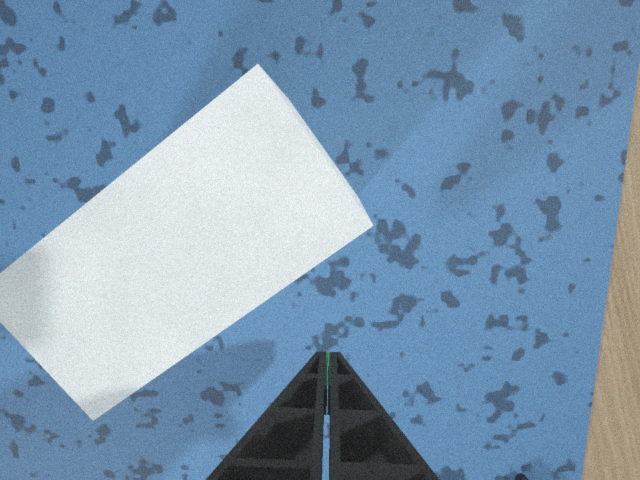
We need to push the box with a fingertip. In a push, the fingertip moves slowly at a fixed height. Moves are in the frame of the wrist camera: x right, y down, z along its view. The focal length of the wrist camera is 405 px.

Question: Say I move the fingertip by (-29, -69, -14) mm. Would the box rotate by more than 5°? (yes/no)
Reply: yes

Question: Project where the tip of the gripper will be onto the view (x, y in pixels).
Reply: (238, 162)
